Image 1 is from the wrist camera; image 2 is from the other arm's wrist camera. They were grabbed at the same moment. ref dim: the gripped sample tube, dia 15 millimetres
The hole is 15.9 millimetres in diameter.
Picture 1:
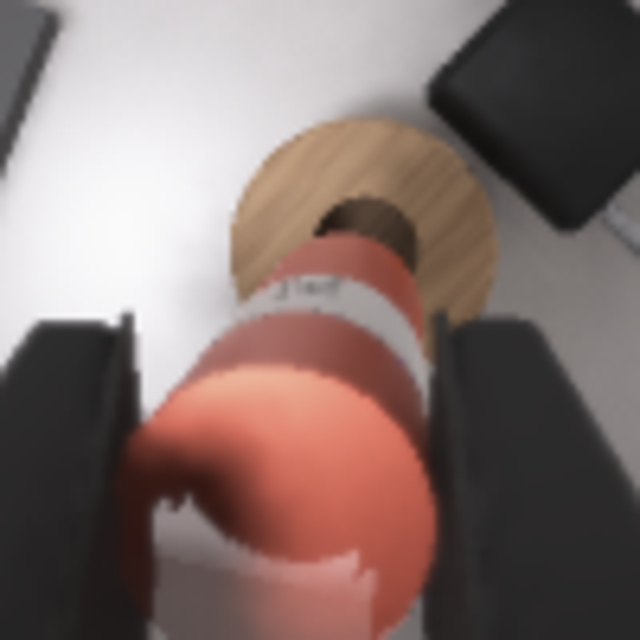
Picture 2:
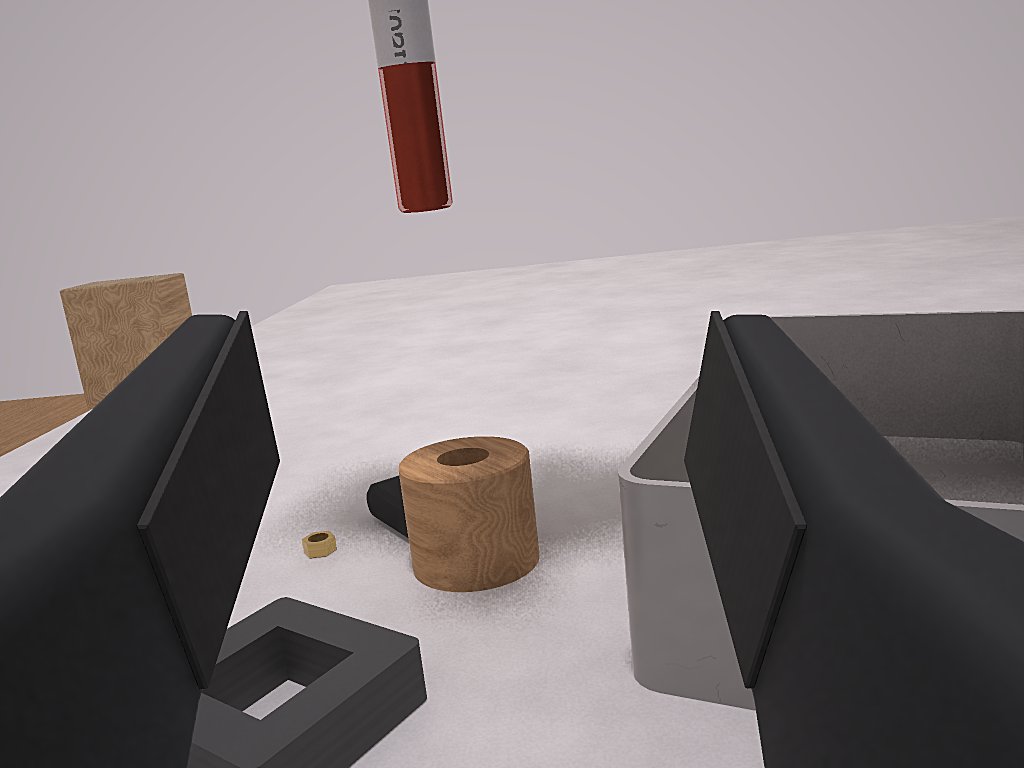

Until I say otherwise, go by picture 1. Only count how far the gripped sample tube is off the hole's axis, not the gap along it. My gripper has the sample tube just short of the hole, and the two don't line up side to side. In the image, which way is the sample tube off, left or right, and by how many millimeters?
Left, 4.6 mm

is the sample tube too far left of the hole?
yes

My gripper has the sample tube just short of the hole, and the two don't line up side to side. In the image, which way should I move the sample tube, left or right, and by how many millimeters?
Right, 4.6 mm

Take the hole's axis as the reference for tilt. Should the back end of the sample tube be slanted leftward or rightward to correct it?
It should be slanted rightward.

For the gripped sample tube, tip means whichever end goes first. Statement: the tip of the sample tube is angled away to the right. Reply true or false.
true
